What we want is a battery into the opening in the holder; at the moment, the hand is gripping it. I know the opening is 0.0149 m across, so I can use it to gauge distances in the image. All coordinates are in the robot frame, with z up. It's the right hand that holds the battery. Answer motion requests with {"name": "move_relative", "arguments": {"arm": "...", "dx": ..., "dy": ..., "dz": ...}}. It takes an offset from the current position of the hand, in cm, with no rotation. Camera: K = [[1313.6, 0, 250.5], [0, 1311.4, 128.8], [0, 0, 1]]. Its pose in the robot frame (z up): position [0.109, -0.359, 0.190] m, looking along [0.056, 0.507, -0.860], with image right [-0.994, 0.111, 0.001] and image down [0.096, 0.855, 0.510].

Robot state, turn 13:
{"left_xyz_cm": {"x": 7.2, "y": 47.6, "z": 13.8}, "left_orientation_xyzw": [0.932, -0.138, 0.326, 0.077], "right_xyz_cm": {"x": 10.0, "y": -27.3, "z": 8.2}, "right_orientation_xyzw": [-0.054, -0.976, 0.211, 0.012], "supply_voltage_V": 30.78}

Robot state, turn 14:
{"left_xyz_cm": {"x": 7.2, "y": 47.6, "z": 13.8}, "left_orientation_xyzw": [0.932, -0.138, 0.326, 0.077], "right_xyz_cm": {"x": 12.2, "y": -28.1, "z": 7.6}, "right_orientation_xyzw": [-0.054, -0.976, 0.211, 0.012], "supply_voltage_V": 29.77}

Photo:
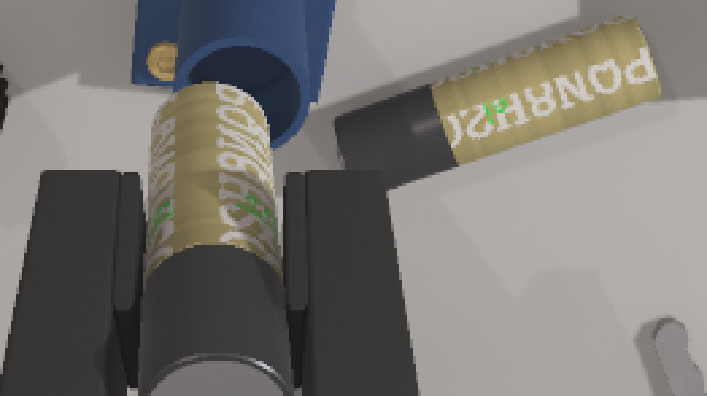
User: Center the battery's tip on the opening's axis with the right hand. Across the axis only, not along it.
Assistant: {"name": "move_relative", "arguments": {"arm": "right", "dx": -0.4, "dy": -0.1, "dz": 0.0}}
